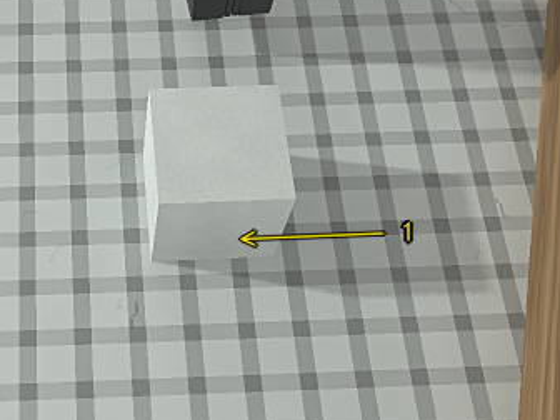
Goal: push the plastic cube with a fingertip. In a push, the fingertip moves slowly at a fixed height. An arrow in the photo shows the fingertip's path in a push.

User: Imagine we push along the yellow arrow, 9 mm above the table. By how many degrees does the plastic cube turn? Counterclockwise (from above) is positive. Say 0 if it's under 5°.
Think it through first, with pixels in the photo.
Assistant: The push goes from [383, 233] to [241, 239].
In the photo, it goes mostly left.
The center of mass is at [212, 175]. Projected to the push's height, it's at [209, 190].
The push's line passes below the center of mass.
Pushing left, below the center of mass, turns it clockwise.
Answer: -34
